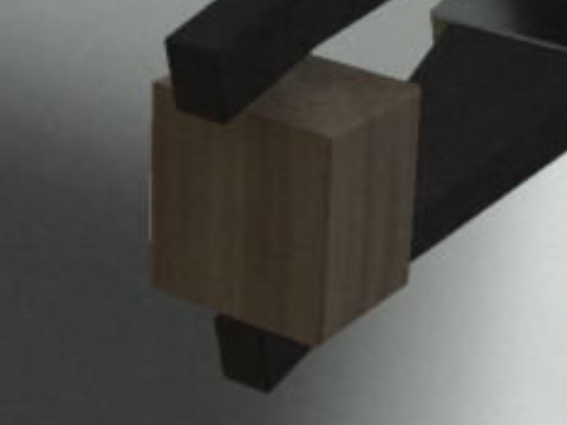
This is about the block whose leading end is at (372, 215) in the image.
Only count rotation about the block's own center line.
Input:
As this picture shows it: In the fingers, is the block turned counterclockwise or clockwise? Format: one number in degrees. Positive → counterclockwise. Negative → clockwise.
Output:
-14
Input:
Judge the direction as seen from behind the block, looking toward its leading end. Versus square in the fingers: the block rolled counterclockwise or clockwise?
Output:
counterclockwise
